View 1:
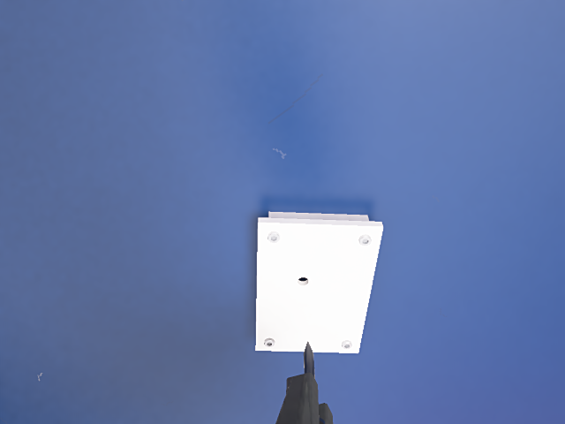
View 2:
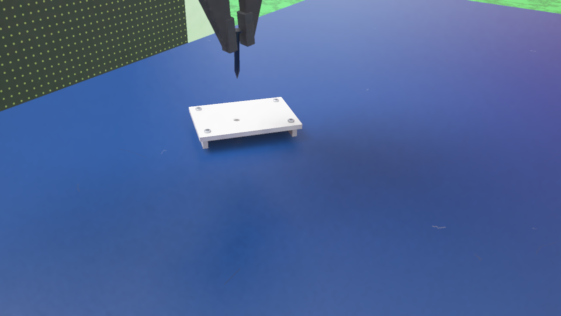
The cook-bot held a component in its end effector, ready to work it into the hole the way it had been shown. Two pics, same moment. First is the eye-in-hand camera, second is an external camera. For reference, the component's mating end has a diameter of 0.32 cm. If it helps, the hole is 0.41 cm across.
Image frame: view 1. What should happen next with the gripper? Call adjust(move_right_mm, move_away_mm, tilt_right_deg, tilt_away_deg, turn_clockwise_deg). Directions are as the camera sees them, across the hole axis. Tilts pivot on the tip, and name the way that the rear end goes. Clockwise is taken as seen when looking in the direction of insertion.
adjust(-0.3, -1.0, 1, -1, 0)
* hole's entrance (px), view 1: (303, 282)
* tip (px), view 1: (307, 341)
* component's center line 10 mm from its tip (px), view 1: (309, 367)
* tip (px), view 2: (237, 78)
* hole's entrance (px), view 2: (236, 119)
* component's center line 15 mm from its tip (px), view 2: (236, 54)
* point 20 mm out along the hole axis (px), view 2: (236, 89)
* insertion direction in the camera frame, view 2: [-0.03, 0.85, 0.52]
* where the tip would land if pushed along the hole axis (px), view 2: (238, 118)
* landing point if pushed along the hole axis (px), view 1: (304, 284)
